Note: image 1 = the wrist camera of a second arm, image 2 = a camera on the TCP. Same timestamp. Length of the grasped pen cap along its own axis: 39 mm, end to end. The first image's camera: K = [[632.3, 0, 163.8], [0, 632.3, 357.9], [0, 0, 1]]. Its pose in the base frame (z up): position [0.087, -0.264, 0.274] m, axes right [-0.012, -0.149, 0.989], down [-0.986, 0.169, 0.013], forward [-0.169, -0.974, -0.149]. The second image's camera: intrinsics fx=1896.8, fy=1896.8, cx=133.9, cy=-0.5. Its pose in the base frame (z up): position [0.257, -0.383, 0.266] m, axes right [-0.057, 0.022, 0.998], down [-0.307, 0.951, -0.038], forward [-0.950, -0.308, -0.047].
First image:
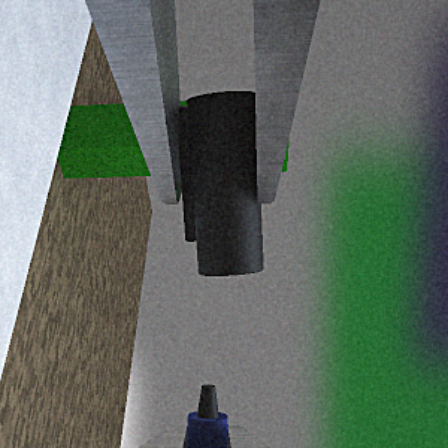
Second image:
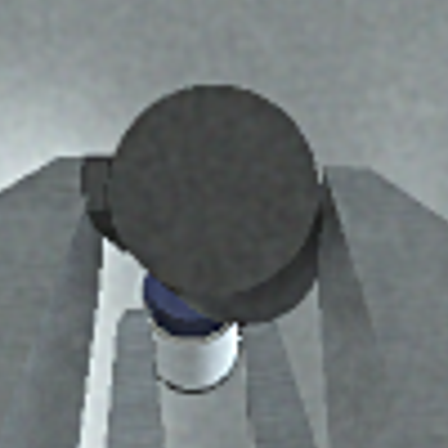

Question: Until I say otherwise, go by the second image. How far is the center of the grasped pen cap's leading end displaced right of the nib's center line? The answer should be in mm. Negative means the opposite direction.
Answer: 5.0

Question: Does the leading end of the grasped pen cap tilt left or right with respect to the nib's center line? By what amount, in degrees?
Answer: Right, 5°

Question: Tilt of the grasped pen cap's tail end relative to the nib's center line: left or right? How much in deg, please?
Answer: Left, 5°

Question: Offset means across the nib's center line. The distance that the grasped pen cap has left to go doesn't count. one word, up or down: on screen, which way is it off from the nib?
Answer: down

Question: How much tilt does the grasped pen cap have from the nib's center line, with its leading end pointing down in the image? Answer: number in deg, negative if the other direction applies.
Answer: -5

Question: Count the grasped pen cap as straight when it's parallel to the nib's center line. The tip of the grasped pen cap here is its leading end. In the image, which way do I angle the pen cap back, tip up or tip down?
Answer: Tip down
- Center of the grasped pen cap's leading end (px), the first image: [230, 271]
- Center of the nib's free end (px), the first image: [208, 385]
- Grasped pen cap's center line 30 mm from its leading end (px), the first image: [223, 139]
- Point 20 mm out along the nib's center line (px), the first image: [210, 306]
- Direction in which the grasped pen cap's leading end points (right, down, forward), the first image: [0.08, 0.97, 0.24]
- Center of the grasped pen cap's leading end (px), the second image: [242, 242]
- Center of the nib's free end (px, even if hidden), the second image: [189, 262]
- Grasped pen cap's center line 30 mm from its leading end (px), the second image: [220, 202]
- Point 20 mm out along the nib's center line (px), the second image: [189, 226]
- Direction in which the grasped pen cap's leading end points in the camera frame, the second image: [0.11, 0.23, 0.97]
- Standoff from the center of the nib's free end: 28.6 mm
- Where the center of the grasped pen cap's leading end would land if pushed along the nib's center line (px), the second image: [236, 291]
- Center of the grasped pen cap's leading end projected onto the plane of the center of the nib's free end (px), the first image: [227, 389]

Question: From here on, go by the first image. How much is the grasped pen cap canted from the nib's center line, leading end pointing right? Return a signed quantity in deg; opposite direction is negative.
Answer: 5

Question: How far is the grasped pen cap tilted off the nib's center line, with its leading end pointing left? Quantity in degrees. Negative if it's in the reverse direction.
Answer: -5
